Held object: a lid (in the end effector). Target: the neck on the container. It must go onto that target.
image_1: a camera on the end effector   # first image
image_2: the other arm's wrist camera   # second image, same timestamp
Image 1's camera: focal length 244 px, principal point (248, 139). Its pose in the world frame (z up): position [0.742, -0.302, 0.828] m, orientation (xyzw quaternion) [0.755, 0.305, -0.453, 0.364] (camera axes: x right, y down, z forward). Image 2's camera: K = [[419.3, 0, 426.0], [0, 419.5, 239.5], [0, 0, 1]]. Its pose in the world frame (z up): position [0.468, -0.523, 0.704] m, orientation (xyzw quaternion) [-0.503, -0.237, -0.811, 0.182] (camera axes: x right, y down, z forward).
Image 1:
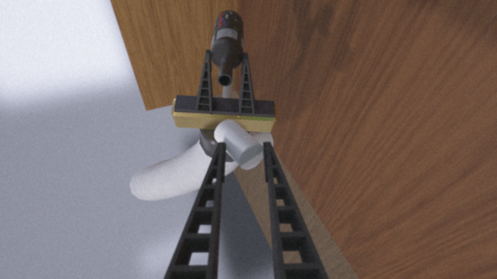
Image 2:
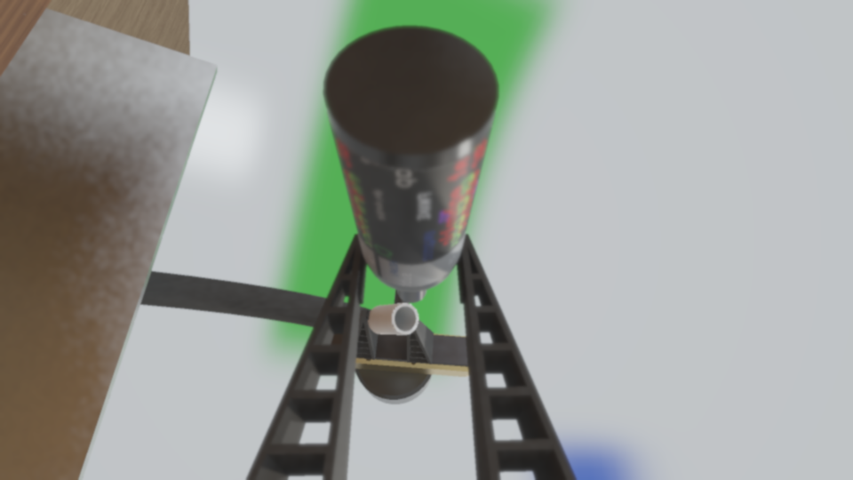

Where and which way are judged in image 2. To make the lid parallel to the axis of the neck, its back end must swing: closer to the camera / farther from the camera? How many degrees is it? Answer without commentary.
16° closer
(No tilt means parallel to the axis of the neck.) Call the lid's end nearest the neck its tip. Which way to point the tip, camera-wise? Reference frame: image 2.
Away from the camera.
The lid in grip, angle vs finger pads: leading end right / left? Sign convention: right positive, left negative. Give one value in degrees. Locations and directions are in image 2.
32
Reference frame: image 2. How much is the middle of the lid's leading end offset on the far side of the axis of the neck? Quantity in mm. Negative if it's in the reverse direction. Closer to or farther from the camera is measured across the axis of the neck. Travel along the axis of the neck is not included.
5
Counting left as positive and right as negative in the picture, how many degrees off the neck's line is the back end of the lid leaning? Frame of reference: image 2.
30°
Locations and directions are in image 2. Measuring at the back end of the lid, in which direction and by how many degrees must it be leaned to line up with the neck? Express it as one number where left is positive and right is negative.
-30°
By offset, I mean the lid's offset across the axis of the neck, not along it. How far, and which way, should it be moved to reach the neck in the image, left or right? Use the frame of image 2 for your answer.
3 mm right
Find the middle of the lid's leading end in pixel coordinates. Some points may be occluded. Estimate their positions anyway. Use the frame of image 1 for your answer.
(226, 131)
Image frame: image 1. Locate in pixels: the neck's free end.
(224, 80)
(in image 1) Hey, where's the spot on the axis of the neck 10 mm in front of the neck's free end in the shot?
(224, 88)
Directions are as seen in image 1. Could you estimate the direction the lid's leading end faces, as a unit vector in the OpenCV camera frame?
[-0.54, -0.50, 0.68]
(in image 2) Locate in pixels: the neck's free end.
(411, 289)
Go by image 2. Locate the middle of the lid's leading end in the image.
(405, 318)
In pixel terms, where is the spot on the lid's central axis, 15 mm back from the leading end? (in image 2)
(392, 319)
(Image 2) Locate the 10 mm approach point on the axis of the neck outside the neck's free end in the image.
(411, 296)
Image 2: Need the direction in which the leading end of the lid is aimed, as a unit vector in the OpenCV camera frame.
[0.54, -0.17, -0.82]
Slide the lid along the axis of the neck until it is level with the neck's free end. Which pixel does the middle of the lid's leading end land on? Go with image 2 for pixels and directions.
(403, 277)
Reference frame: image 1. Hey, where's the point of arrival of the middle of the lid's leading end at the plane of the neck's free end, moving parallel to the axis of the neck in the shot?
(229, 75)
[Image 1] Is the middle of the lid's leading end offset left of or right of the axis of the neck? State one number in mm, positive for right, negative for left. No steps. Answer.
3
